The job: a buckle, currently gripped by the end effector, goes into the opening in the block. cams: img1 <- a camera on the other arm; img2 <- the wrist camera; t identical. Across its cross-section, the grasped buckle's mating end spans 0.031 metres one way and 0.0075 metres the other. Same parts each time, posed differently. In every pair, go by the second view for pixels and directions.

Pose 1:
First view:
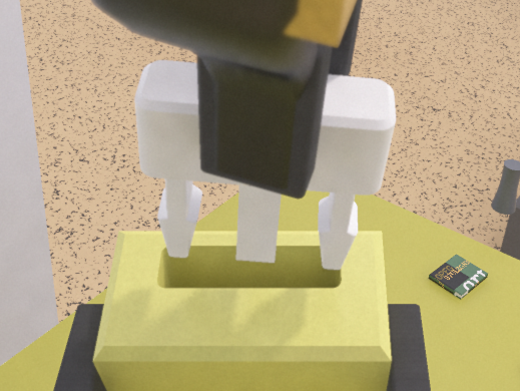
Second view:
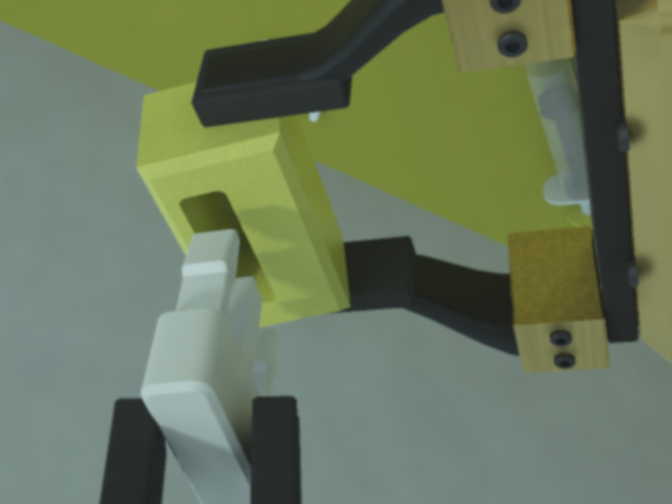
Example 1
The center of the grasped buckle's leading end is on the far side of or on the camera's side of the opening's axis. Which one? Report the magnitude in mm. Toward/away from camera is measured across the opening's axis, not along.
2.4 mm to the camera's side

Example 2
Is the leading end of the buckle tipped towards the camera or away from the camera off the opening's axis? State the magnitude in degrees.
3.2° away
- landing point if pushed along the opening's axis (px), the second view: (237, 244)

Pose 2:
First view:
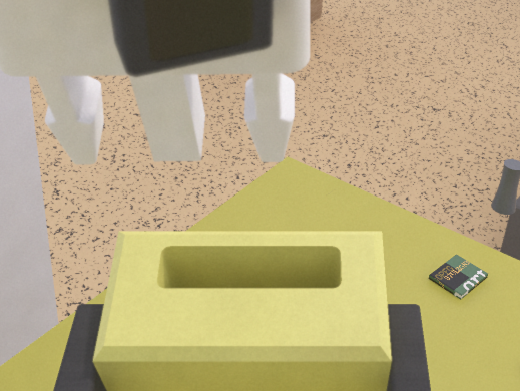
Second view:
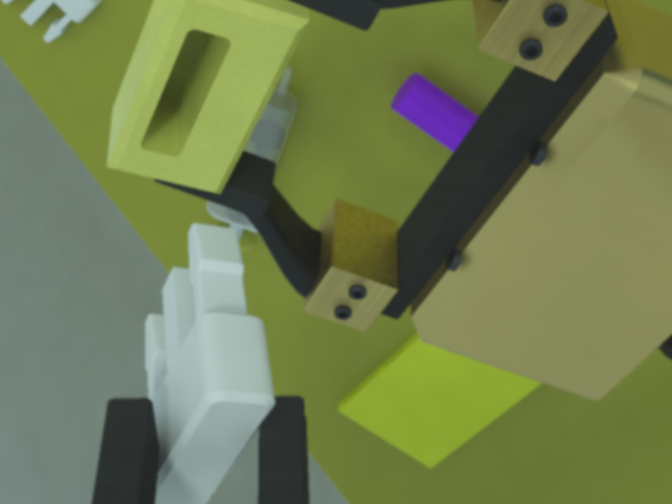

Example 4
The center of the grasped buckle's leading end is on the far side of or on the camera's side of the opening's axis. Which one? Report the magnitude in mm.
7.8 mm to the far side

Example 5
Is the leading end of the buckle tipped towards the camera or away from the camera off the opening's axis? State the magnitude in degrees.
1.6° towards
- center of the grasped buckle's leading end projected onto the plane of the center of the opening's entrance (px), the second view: (190, 126)

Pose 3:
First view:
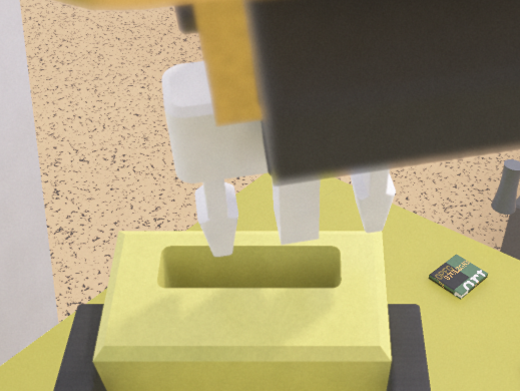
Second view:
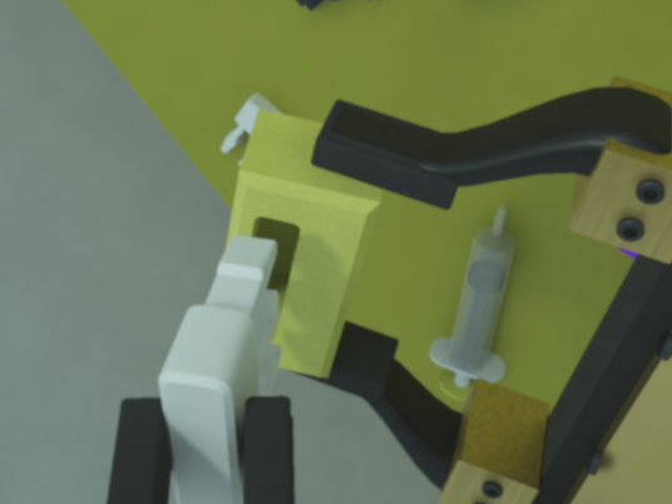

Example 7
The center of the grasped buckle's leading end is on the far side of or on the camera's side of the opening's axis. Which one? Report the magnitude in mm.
8.2 mm to the camera's side

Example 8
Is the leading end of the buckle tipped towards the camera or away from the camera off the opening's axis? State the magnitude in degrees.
0.1° away
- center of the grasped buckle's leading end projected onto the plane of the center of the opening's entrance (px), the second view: (269, 250)

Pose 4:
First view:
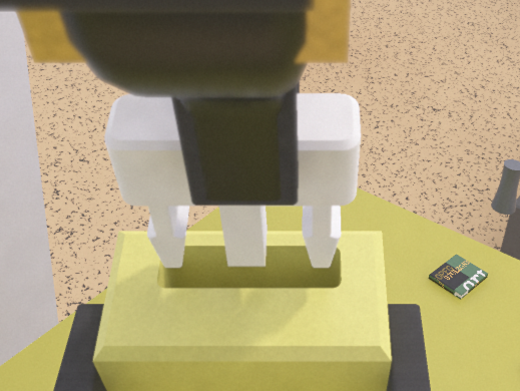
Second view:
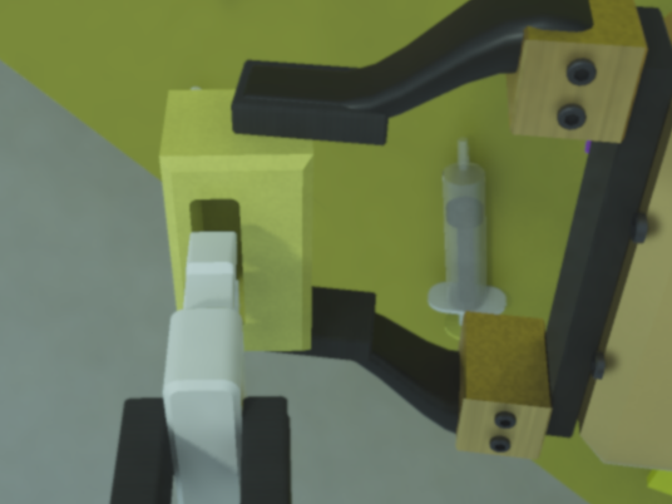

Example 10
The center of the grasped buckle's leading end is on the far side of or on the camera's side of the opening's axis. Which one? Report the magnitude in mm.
0.0 mm

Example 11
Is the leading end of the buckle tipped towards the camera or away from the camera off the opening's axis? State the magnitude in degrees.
0.0°
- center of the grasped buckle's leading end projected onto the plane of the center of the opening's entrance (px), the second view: (218, 266)
